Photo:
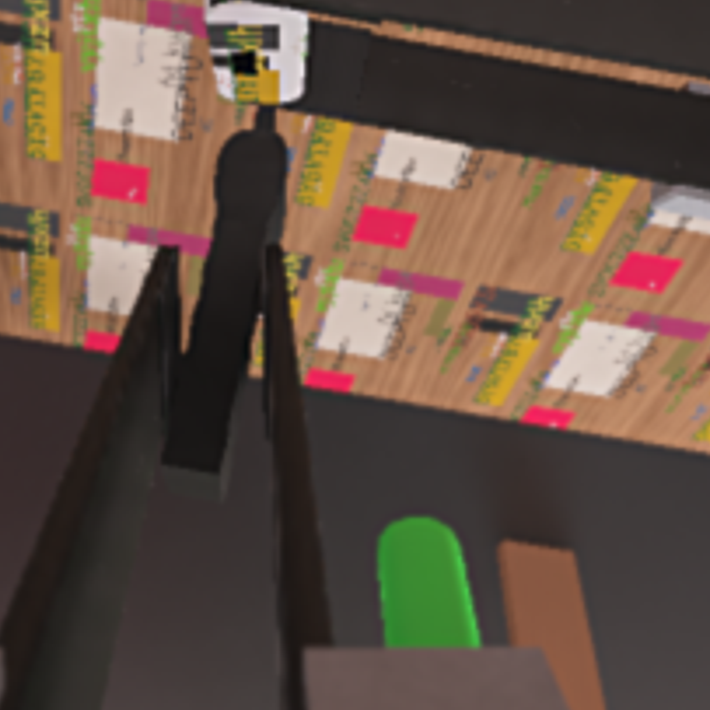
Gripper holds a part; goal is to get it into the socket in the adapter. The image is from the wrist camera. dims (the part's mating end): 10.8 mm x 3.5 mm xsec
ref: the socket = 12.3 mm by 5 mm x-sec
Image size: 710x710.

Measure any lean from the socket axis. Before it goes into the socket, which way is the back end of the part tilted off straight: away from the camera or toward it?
The back end is tilted 19° toward the camera.

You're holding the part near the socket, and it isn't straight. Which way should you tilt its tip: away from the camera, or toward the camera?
toward

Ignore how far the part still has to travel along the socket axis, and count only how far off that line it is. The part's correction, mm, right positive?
-5.0 mm

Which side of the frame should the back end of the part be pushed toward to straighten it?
Right

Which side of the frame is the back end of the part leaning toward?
Left

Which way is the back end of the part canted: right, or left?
It's canted left.
